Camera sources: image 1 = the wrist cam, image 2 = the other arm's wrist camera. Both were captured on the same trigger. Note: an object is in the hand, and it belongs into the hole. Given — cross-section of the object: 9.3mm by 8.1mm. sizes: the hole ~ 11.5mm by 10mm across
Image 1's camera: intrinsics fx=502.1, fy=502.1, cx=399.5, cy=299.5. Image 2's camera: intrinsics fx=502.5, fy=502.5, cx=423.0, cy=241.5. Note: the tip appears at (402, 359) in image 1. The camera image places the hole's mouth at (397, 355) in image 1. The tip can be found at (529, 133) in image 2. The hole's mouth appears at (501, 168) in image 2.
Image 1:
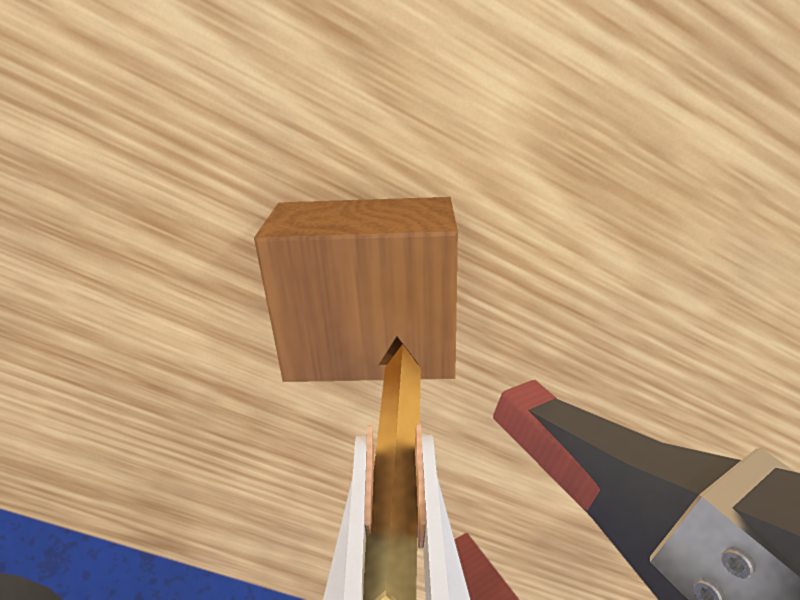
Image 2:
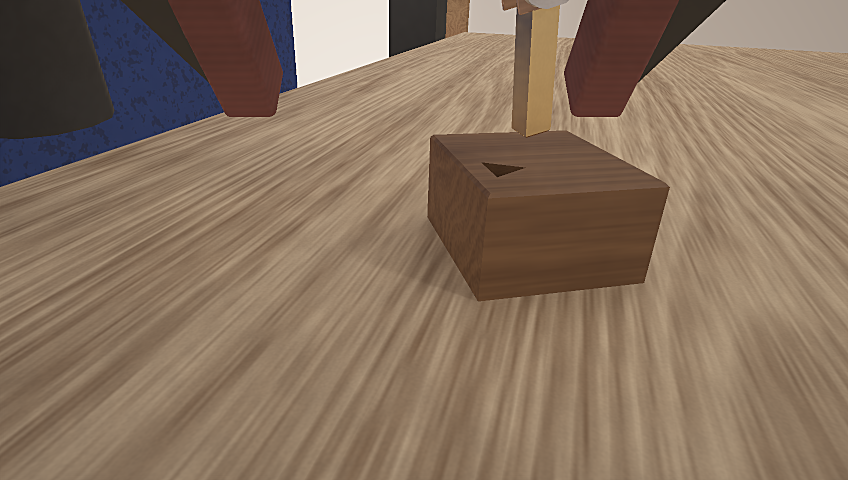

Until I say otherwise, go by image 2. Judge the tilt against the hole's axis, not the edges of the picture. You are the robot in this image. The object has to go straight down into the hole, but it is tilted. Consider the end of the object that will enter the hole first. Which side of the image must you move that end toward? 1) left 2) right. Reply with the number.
1
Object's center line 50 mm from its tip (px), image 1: (390, 545)
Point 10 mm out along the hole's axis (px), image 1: (397, 377)
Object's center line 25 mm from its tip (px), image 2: (535, 17)
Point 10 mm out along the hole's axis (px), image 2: (505, 128)
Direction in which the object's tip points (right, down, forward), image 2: [0.03, 0.90, 0.44]
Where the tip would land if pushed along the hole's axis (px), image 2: (524, 170)
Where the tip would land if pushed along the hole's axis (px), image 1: (403, 339)

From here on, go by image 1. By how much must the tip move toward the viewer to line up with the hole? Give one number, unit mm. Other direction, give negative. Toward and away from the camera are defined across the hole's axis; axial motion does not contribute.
-5.4
